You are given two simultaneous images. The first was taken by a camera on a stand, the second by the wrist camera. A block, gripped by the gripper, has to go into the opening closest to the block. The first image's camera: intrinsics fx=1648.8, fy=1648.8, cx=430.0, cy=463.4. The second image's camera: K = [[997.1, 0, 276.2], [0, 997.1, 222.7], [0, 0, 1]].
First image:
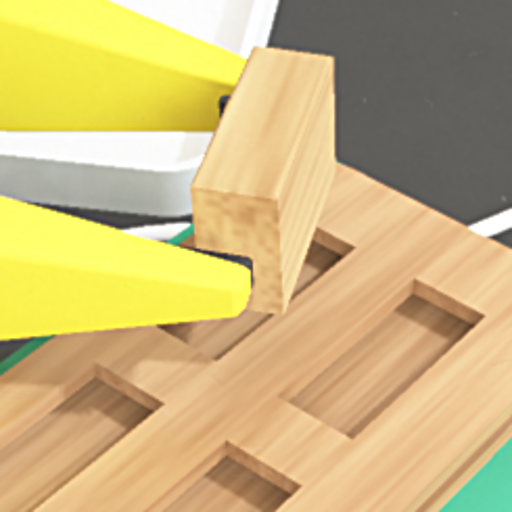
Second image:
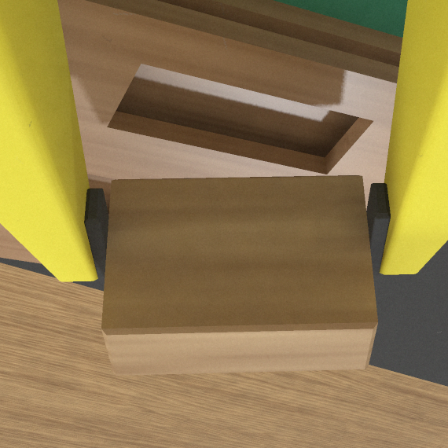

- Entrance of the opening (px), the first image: [254, 283]
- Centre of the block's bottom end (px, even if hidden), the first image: [271, 237]
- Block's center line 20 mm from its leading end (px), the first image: [265, 131]
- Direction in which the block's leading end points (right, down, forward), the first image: [-0.03, 0.65, 0.76]
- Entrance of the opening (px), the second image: [242, 124]
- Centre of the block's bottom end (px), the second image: [238, 201]
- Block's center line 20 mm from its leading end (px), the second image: [240, 333]
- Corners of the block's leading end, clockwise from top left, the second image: [116, 179], [357, 175], [350, 222], [125, 226]
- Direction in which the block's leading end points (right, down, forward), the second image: [-0.04, -0.83, 0.56]
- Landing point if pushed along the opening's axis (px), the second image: [233, 137]
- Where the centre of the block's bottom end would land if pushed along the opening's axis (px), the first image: [271, 291]
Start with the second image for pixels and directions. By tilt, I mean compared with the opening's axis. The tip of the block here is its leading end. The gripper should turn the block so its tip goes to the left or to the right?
So the tip goes to the left.
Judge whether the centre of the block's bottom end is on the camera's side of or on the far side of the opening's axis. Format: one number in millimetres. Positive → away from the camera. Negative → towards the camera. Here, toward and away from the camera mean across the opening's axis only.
3.0
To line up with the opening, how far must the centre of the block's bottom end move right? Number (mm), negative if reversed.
1.4
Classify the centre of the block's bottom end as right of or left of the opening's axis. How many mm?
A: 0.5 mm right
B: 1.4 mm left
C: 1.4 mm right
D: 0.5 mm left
B
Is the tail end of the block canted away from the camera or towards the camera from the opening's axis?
Towards
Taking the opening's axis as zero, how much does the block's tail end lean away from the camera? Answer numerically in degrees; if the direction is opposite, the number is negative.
-2
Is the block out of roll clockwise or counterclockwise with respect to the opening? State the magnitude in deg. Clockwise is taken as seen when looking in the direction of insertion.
Counterclockwise, 25 degrees
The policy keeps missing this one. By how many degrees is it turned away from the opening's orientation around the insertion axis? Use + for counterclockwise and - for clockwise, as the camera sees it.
25°
